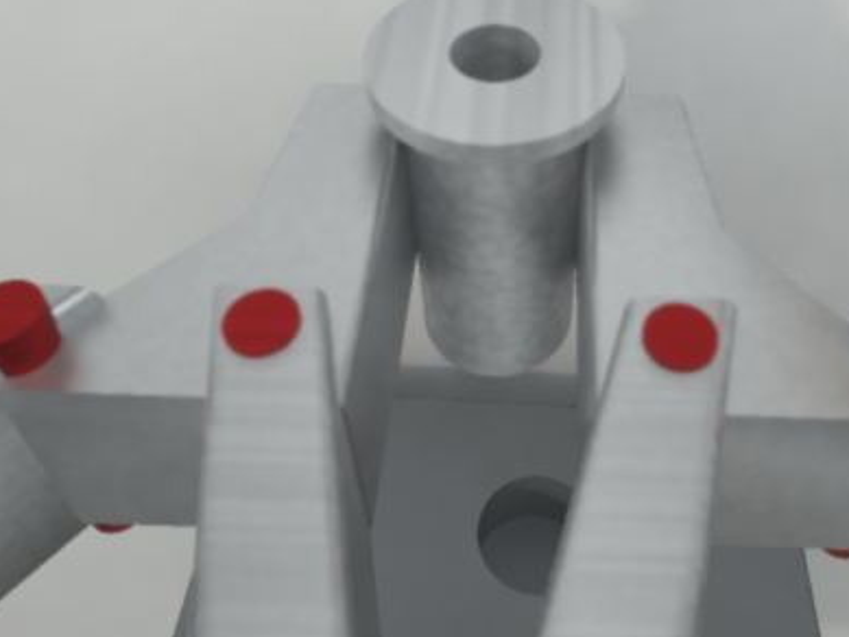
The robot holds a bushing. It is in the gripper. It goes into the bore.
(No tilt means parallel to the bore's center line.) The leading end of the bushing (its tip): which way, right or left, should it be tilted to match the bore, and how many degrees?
Left, 2°
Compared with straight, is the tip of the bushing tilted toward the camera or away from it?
The tip is tilted 3° away from the camera.
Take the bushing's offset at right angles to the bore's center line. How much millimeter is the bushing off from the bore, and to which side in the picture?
6.6 mm to the left
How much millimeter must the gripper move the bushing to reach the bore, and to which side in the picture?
6.6 mm to the right
